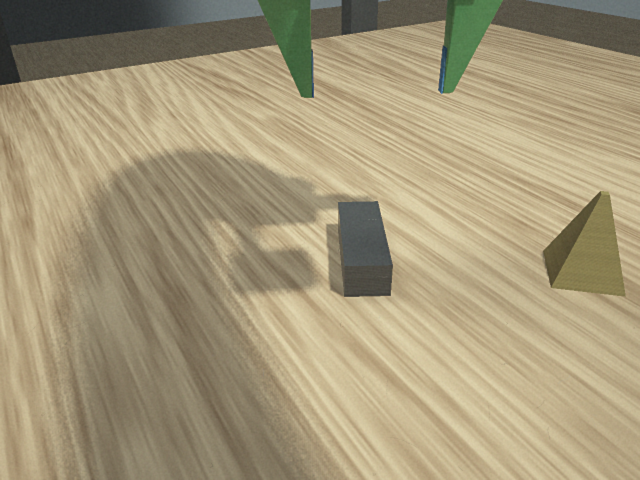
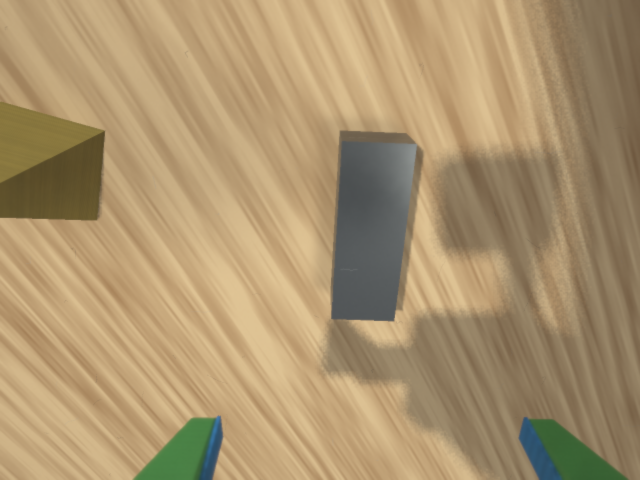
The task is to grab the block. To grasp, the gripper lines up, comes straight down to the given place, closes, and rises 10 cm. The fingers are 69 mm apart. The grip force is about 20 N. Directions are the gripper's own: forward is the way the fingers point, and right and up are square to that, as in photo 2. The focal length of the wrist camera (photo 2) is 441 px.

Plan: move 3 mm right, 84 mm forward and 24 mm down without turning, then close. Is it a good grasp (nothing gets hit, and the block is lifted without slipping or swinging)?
Yes.

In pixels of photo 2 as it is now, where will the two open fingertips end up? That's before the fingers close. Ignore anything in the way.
(274, 313) and (436, 313)

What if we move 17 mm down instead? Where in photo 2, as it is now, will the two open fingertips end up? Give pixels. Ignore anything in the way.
(228, 478) and (507, 479)
